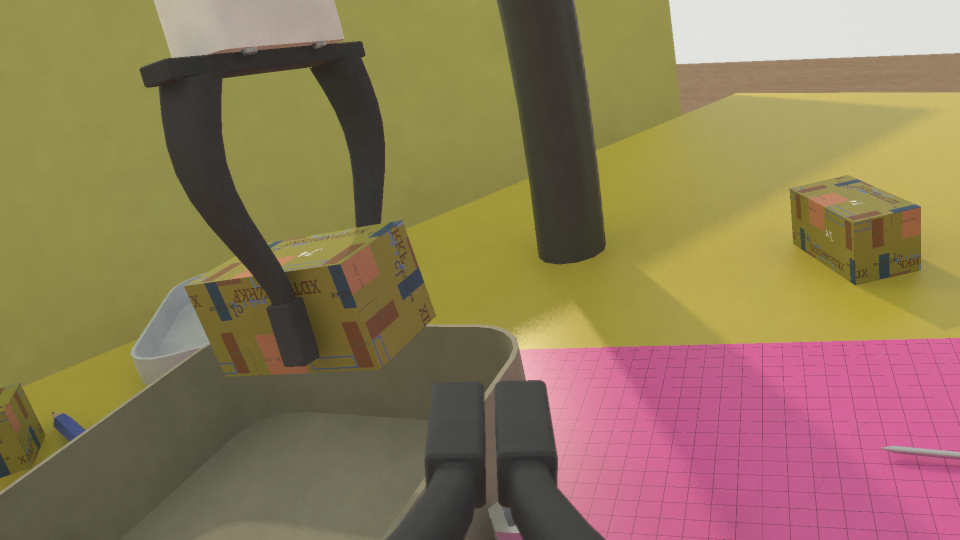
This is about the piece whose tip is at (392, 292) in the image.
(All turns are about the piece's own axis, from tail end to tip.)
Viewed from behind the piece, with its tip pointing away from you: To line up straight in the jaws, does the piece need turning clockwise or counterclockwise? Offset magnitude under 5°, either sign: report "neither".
counterclockwise
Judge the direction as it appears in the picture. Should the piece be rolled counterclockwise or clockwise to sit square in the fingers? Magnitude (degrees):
clockwise, 7°
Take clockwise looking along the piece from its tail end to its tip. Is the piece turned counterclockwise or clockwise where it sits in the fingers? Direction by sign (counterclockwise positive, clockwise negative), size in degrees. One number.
-7
